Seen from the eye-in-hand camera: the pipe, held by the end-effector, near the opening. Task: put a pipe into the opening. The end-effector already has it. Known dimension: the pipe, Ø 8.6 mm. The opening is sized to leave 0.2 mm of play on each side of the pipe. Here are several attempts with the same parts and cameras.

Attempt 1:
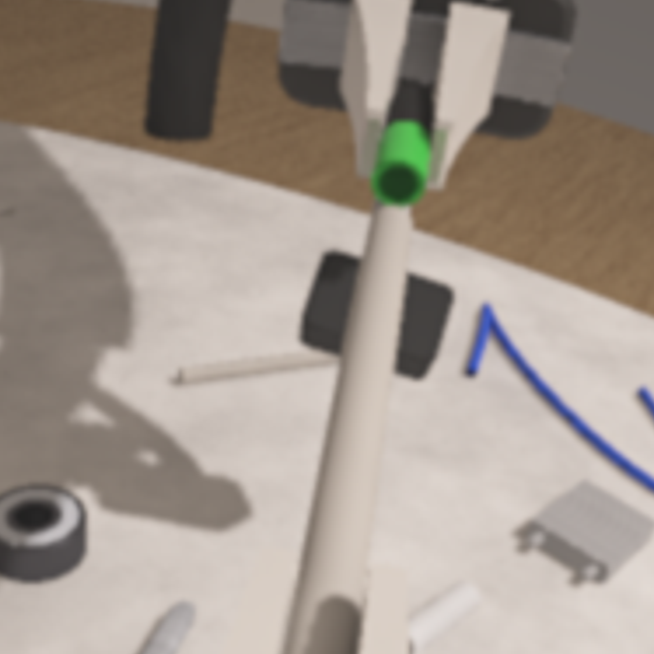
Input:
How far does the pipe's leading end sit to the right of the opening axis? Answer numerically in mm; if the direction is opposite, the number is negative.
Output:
0

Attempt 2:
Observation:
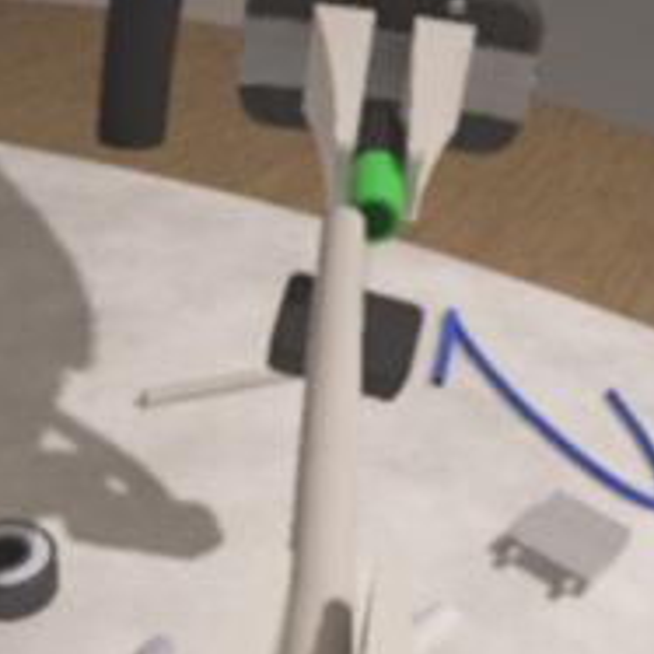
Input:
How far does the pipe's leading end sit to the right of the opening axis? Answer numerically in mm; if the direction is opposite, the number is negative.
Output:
-6

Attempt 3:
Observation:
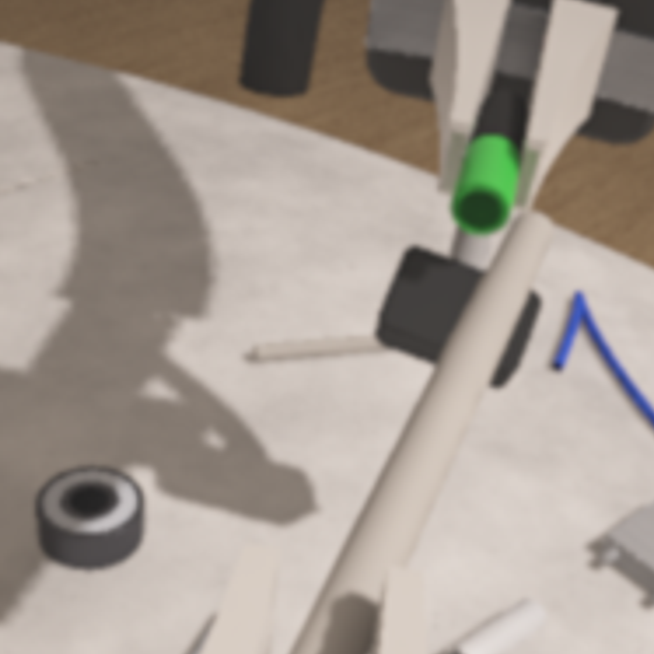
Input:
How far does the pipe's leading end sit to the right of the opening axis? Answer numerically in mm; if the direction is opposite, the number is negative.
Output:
11
